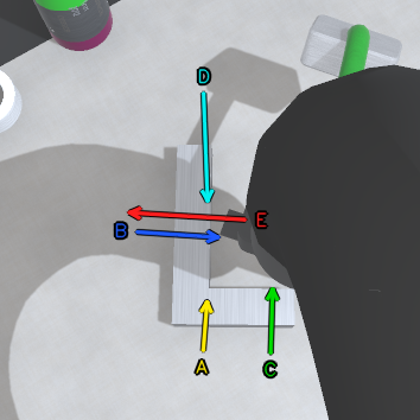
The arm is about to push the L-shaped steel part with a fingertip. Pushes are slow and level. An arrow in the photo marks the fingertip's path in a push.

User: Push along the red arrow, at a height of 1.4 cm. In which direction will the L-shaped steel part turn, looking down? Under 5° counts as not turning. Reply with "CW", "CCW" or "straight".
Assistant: CCW
